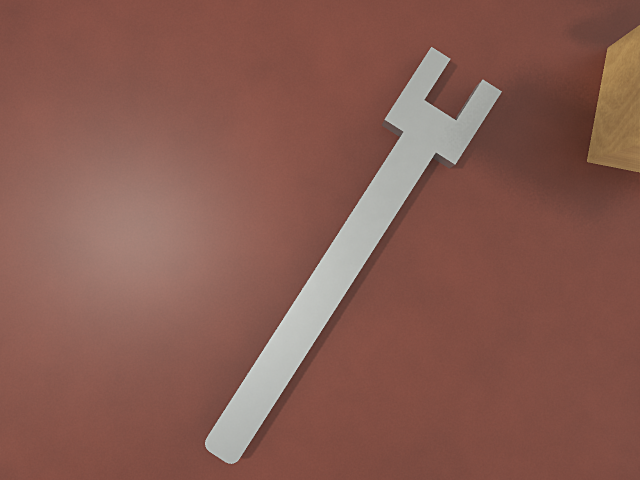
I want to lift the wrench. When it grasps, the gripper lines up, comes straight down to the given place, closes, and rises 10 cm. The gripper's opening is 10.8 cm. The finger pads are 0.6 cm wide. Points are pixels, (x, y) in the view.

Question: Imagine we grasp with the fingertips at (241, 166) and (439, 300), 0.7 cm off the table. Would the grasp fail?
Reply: No
